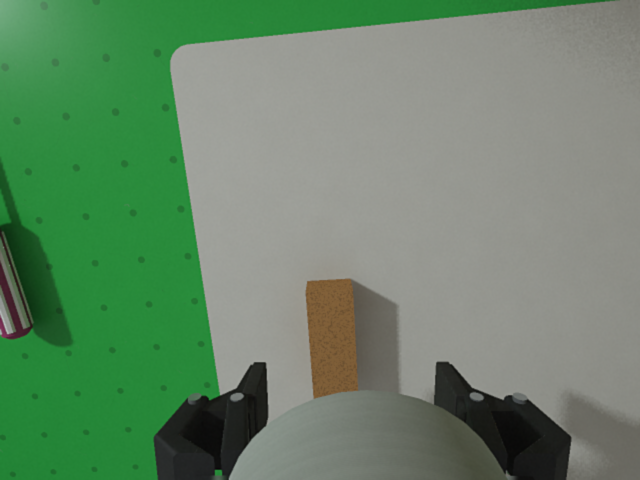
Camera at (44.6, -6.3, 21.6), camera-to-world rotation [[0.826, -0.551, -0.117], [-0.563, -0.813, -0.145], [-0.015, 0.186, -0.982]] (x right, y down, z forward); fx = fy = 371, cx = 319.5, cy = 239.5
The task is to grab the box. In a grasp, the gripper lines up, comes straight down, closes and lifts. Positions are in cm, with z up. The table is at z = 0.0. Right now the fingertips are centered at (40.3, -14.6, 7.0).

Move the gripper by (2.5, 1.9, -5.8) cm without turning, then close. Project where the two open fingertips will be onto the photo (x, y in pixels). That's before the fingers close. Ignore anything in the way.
(298, 283) and (424, 282)

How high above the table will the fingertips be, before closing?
1.2 cm

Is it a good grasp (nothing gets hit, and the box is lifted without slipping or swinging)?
Yes.

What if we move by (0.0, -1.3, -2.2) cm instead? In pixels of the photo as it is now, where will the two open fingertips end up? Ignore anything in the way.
(289, 383) and (435, 383)

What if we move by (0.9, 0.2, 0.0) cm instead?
(281, 374) and (449, 374)

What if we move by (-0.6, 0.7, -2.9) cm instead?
(258, 352) and (399, 351)

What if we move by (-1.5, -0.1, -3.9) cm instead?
(257, 363) and (390, 363)

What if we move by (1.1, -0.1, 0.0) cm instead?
(289, 379) and (457, 379)

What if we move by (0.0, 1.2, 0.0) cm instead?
(250, 367) and (419, 367)

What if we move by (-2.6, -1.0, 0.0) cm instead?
(234, 435) and (396, 435)
